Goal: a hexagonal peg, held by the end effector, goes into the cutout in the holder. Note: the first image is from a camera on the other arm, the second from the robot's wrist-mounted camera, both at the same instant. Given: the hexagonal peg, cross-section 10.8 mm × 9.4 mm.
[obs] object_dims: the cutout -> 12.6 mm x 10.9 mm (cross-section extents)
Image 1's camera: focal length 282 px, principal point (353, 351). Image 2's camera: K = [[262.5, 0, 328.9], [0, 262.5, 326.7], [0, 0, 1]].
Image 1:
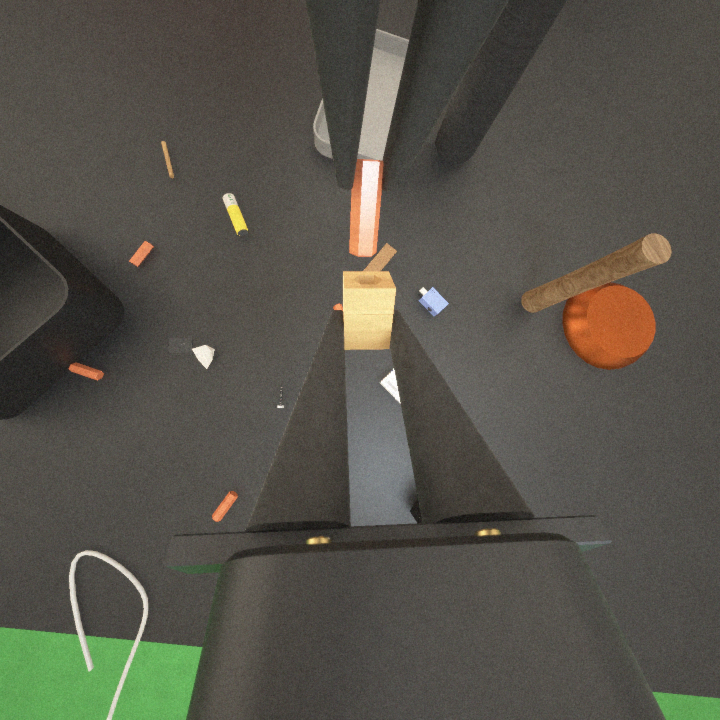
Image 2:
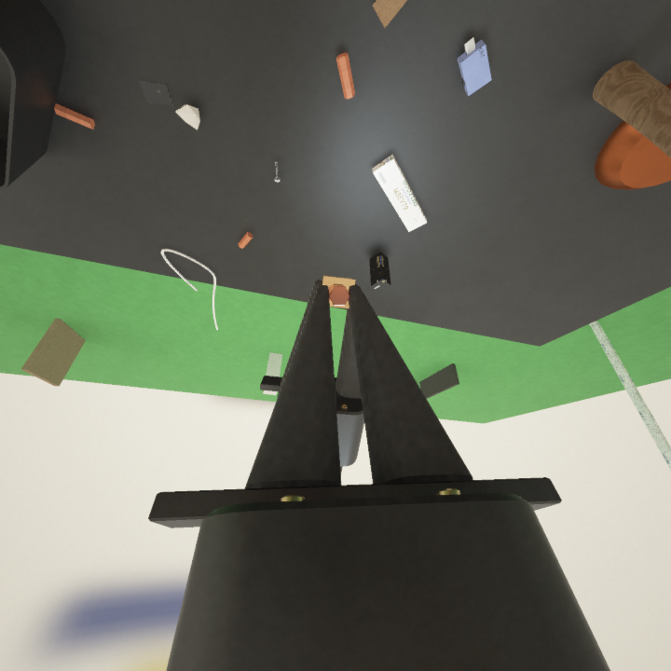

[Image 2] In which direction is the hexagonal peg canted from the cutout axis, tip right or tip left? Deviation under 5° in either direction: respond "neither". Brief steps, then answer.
Tip at (334, 293)
30 mm back along its center line: (339, 295)
If it were straight, that would be at (337, 298)
The difference has a component of 2.1 px right
At about 2.05 px/mm, that's 2.1 / 2.05 = 1.0 mm
Its back end leans asin(1.0 / 30) = 2° that way, so its tip points left
Final answer: neither
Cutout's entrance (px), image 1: (367, 279)
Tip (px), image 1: (362, 253)
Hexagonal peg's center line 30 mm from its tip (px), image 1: (368, 162)
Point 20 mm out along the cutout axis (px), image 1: (370, 228)
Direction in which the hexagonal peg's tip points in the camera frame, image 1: [-0.04, 0.84, 0.55]
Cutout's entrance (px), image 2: (337, 292)
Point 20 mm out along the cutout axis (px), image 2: (339, 295)
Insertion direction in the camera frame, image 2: [-0.02, -0.21, 0.98]
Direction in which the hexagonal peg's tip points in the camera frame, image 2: [-0.06, -0.17, 0.98]
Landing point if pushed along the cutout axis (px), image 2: (333, 291)
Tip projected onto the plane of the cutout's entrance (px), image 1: (361, 279)
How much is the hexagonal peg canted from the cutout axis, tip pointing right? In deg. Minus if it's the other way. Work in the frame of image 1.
-1
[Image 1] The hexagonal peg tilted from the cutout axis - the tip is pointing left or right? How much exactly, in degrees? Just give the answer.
Left, 1°
